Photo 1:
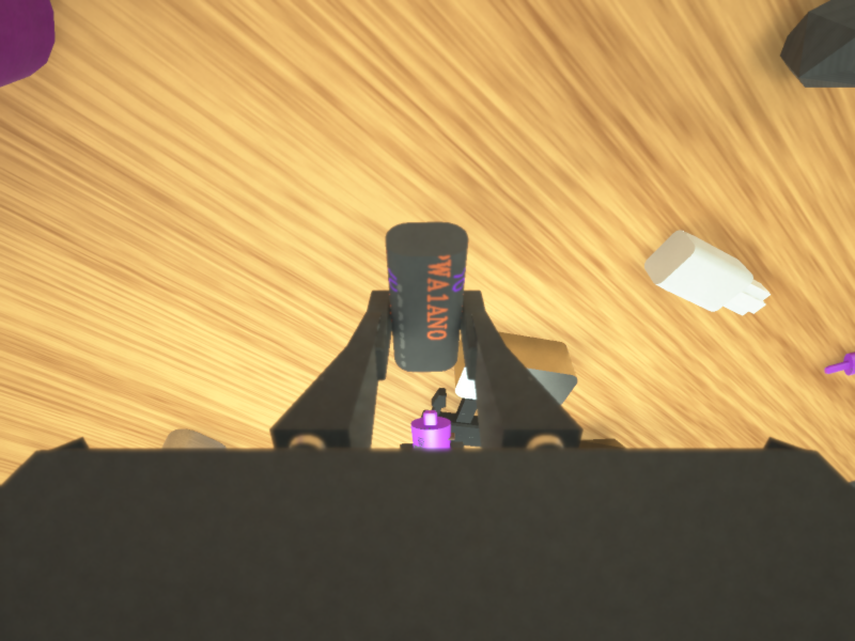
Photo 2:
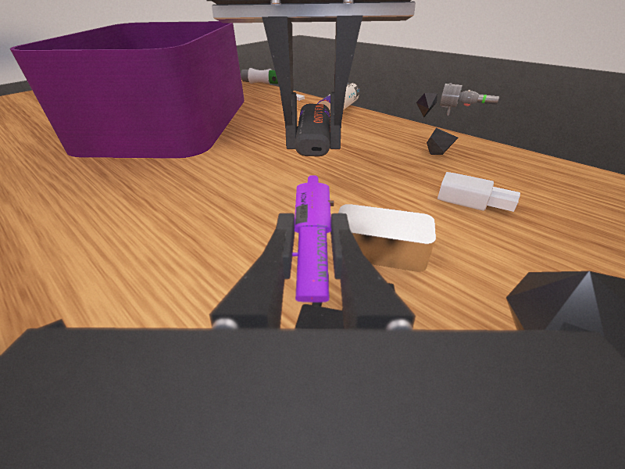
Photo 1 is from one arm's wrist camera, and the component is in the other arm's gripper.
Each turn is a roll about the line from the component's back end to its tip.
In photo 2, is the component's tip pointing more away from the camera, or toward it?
away
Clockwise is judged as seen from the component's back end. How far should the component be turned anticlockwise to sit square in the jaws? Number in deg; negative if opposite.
0
